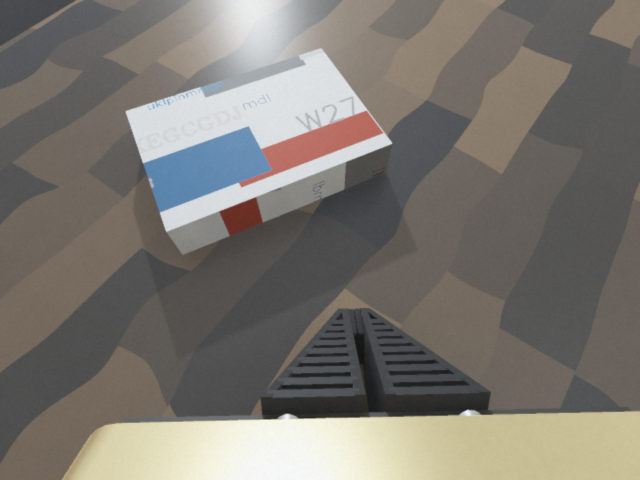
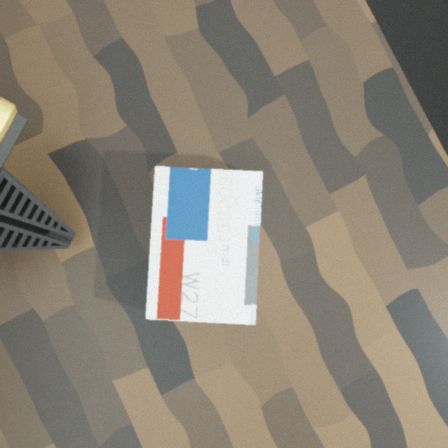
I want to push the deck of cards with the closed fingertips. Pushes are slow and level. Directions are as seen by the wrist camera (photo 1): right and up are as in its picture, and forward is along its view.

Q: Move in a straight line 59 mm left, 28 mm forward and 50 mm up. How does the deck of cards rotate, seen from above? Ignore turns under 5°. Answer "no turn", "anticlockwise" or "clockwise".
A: clockwise

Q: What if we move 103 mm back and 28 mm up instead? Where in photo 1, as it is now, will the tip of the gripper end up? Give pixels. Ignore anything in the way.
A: [479, 230]

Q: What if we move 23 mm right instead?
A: [424, 322]
